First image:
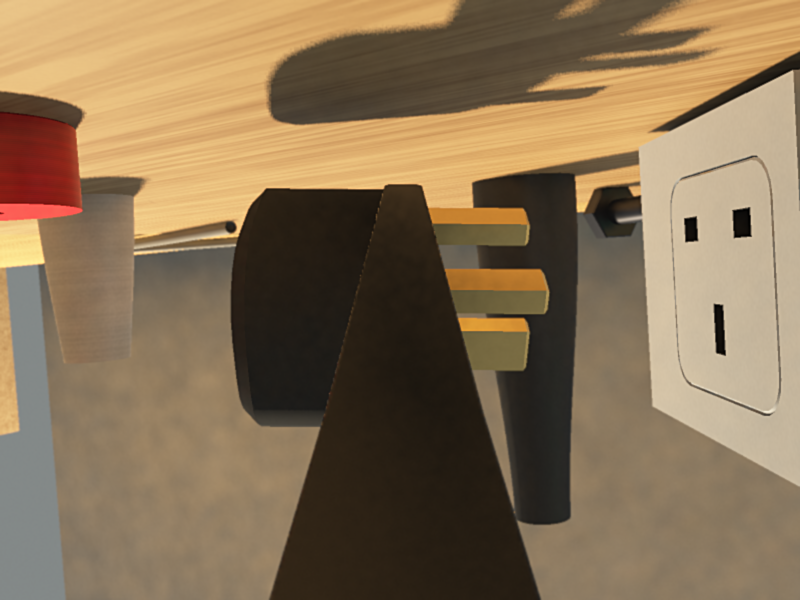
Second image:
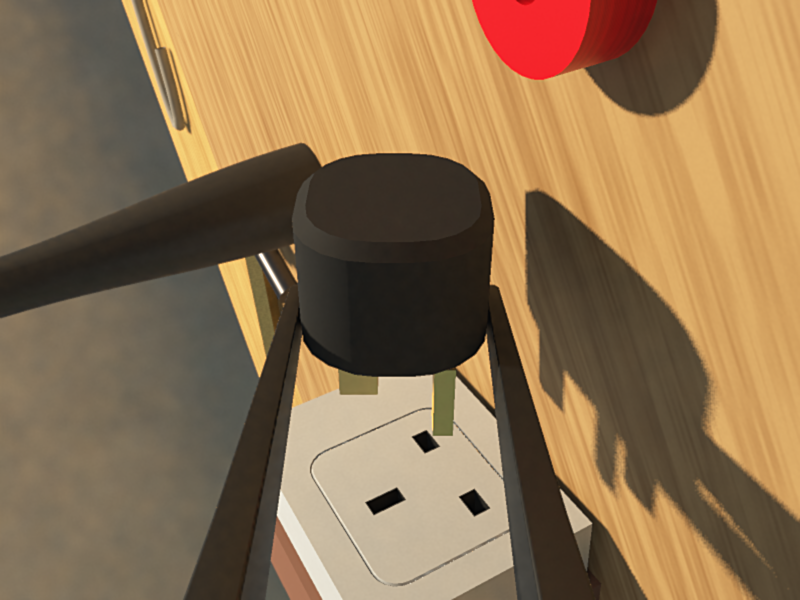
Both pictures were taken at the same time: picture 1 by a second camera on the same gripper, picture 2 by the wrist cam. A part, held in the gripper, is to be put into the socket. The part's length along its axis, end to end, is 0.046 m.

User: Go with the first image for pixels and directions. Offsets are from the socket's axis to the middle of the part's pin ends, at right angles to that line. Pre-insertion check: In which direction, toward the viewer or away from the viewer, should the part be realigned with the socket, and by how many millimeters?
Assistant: Toward the viewer, 1.5 mm
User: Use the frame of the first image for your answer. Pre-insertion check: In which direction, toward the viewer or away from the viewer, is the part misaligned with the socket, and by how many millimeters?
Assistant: Away from the viewer, 1.5 mm
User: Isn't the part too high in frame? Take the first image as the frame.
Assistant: No
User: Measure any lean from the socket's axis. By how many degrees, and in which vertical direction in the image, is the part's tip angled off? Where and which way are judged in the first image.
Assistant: 4.2° down
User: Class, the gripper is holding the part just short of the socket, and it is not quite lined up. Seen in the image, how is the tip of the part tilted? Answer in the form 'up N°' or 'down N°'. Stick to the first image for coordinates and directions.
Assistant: down 4.2°
